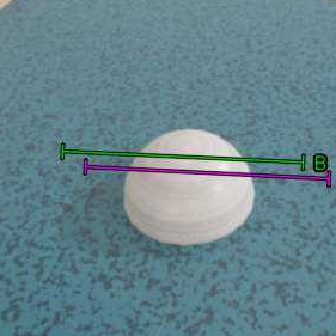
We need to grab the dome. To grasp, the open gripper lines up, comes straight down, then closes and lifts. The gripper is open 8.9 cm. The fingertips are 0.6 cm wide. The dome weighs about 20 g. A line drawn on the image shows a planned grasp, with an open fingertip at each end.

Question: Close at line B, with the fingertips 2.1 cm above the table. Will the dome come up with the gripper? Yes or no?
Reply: No
